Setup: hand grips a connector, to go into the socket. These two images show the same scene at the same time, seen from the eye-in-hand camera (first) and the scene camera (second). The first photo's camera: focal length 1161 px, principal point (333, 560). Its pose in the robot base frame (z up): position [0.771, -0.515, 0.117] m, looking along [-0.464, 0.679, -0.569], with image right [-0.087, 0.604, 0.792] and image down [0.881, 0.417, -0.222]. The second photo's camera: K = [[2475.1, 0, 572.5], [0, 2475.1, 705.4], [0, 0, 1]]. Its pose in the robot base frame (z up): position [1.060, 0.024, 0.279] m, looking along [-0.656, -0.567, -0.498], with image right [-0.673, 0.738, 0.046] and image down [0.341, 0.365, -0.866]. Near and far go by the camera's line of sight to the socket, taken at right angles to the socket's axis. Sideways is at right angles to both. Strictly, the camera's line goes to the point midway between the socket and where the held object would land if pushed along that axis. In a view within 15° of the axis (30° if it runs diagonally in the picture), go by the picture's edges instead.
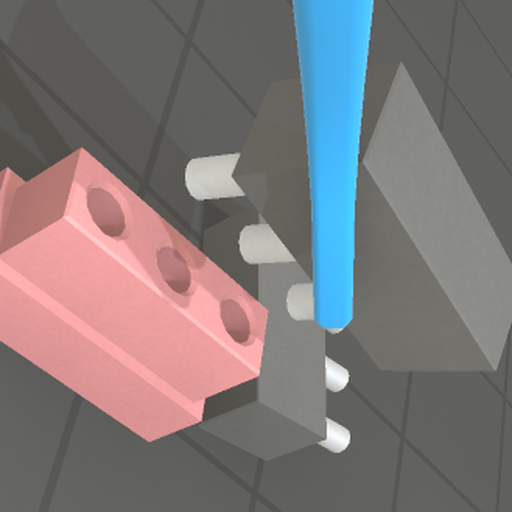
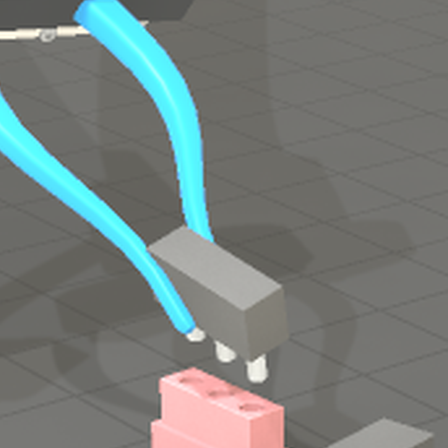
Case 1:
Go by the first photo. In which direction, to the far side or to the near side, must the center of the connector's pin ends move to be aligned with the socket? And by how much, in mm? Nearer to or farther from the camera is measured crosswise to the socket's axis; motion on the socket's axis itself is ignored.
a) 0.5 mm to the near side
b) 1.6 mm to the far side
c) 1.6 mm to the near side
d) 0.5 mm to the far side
c
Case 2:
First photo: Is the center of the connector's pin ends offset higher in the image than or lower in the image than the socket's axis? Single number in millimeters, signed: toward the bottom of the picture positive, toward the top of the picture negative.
1.5
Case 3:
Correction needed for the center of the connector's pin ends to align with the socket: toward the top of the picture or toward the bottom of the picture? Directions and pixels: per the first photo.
Up
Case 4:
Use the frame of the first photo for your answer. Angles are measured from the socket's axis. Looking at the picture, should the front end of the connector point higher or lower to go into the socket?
lower
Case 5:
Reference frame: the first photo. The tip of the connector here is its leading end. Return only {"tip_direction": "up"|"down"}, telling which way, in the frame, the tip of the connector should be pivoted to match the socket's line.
{"tip_direction": "down"}
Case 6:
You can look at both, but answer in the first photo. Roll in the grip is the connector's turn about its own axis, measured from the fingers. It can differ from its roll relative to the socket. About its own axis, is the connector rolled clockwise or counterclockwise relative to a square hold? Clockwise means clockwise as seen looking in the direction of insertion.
Counterclockwise
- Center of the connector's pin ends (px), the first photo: (250, 244)
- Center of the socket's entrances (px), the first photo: (178, 267)
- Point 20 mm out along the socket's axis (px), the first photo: (297, 206)
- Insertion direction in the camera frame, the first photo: [-0.79, 0.22, 0.57]
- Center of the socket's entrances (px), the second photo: (221, 392)
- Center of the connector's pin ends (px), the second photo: (226, 355)
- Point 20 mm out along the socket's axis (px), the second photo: (219, 319)
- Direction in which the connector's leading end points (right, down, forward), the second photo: [0.01, 0.67, 0.74]
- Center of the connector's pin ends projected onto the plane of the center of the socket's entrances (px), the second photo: (227, 394)
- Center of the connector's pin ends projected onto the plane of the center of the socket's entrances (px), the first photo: (189, 275)
